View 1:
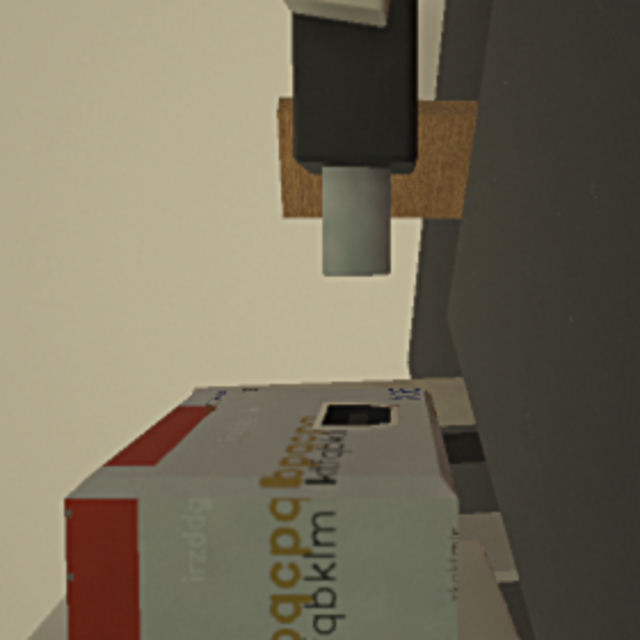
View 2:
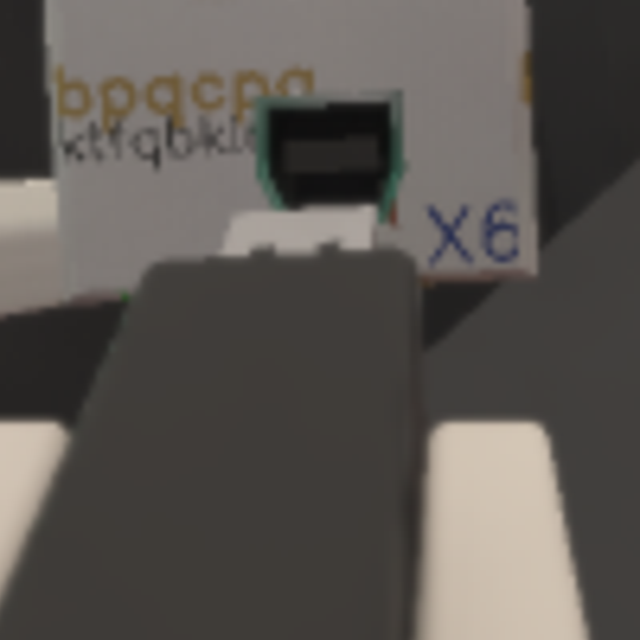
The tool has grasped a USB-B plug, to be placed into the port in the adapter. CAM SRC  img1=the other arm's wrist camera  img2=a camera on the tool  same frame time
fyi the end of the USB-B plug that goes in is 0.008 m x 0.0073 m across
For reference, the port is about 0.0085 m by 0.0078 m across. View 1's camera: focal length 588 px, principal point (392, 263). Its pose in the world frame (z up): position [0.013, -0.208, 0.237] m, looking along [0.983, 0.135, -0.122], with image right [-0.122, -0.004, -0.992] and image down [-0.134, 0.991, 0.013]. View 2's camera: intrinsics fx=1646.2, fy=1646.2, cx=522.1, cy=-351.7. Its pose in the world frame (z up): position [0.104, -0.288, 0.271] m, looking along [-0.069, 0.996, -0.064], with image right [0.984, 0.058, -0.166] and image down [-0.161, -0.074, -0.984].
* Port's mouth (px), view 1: (357, 415)
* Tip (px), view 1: (358, 274)
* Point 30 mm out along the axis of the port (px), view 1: (357, 154)
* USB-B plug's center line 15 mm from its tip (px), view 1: (358, 142)
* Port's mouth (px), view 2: (330, 160)
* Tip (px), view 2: (309, 269)
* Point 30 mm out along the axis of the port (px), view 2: (278, 390)
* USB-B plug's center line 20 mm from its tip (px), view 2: (266, 466)
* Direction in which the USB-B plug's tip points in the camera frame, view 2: [-0.03, -0.07, 1.00]
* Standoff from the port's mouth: 16.4 mm
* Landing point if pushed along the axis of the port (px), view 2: (333, 161)
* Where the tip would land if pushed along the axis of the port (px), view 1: (358, 414)
